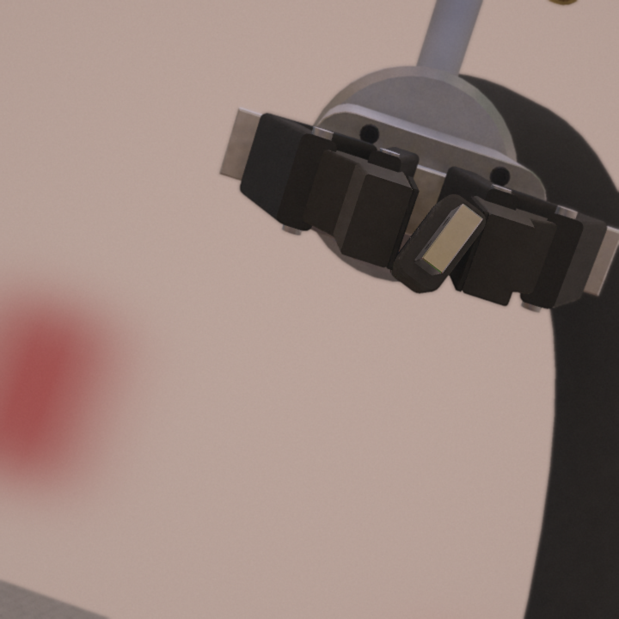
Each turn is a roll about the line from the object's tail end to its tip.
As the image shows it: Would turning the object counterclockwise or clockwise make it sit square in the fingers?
counterclockwise
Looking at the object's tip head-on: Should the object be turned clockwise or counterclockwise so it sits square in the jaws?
counterclockwise
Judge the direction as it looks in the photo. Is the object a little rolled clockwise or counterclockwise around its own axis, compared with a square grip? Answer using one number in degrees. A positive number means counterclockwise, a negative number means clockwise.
-19
